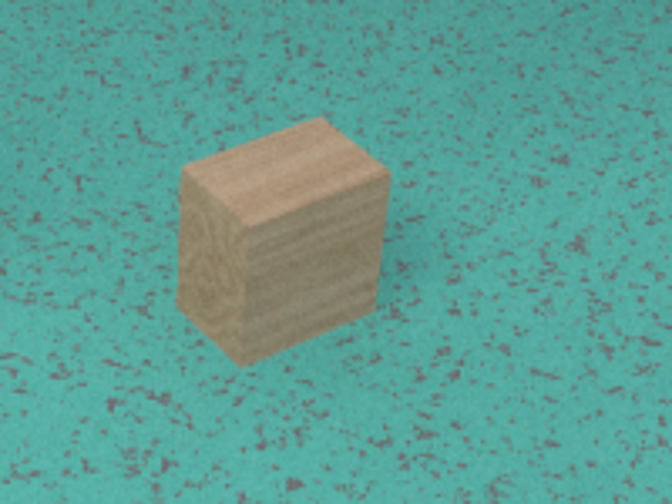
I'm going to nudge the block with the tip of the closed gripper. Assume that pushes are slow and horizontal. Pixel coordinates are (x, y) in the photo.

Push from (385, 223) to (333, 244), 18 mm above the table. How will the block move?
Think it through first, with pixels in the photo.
In the photo, it goes mostly left.
The center of mass is at (280, 241). Projected to the push's height, it's at (278, 266).
The push's line passes through the center of mass.
Pushing left, through the center of mass, slides it with almost no turn.
Answer: It slides along with almost no turn.
